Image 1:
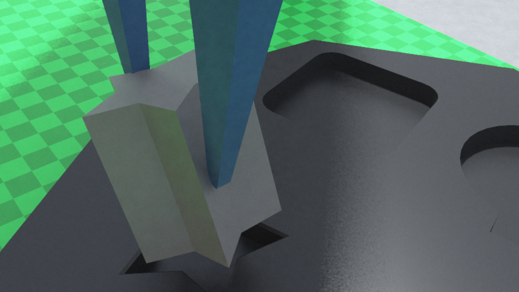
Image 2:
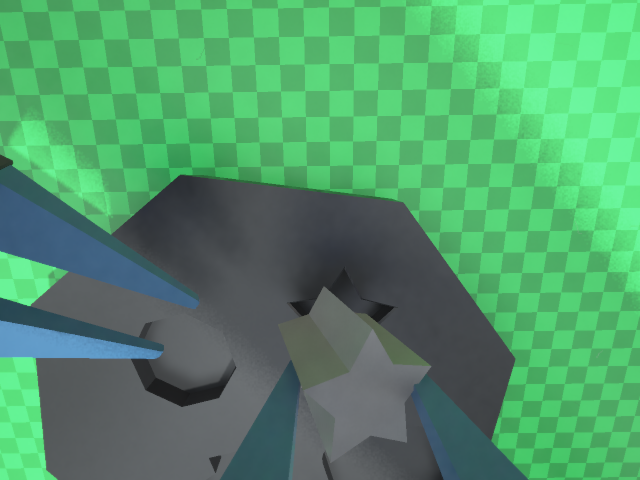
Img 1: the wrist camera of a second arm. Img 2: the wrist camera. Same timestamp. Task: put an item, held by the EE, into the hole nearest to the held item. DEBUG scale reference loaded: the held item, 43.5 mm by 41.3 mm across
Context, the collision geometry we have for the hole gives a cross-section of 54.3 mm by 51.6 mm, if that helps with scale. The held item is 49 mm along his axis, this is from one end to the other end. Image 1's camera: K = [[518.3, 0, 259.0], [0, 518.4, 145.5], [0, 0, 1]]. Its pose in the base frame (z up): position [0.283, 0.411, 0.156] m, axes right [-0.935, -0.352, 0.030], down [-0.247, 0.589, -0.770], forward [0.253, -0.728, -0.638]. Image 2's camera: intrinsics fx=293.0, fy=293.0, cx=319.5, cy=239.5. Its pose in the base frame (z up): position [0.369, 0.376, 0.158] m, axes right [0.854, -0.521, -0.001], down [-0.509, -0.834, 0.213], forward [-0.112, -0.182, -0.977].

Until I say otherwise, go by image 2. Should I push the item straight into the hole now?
Not yet. Swing the item's back end 17° to the left and 4° further from the camera, pivoting on its leading end. Move the item 9 mm to the right and 3 mm further from the camera. Then guide it straight in.
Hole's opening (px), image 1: [201, 233]
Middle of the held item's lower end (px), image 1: [210, 223]
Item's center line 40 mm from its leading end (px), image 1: [171, 111]
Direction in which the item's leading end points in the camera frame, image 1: [0.22, 0.85, 0.48]
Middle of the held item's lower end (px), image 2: [324, 333]
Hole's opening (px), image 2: [341, 321]
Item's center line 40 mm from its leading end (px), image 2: [359, 381]
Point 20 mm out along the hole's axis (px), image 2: [344, 343]
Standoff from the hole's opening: 15 mm
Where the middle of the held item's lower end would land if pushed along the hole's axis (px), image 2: [323, 318]
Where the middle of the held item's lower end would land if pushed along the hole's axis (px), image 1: [211, 253]
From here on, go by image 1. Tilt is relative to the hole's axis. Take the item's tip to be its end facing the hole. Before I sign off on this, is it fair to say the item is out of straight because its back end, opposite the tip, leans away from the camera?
Yes
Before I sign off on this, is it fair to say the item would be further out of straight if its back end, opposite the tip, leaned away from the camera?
Yes
